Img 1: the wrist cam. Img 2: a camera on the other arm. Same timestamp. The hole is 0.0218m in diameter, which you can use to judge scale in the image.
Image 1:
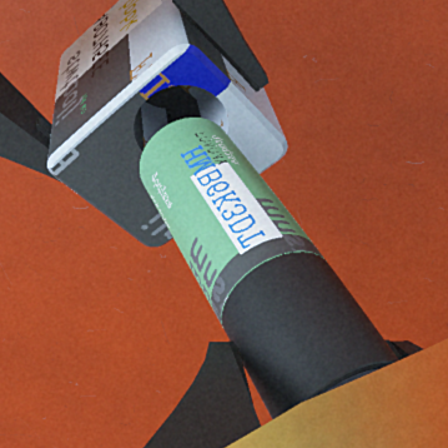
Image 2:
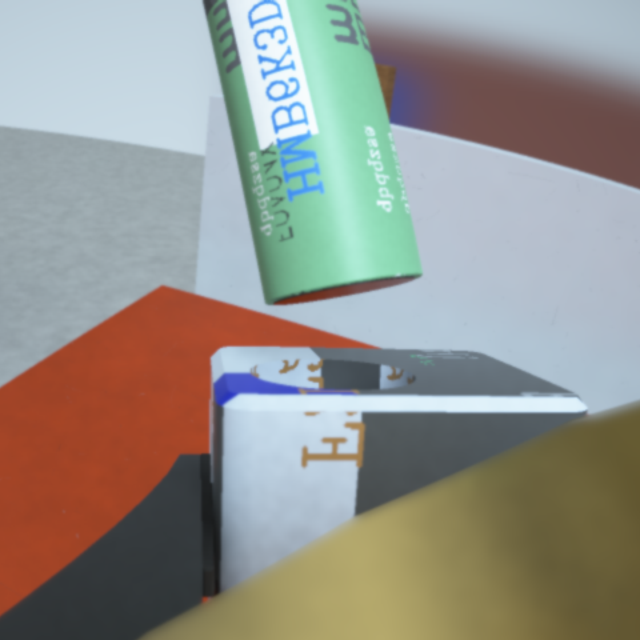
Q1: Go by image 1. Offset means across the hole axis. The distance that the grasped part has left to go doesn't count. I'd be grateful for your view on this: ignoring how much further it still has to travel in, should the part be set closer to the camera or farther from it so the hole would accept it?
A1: closer
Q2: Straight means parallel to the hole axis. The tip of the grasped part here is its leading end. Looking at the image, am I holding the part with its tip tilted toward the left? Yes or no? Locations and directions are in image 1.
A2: Yes
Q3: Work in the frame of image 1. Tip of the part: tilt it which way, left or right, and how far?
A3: 15° to the right
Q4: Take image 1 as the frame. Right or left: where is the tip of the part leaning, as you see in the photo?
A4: left
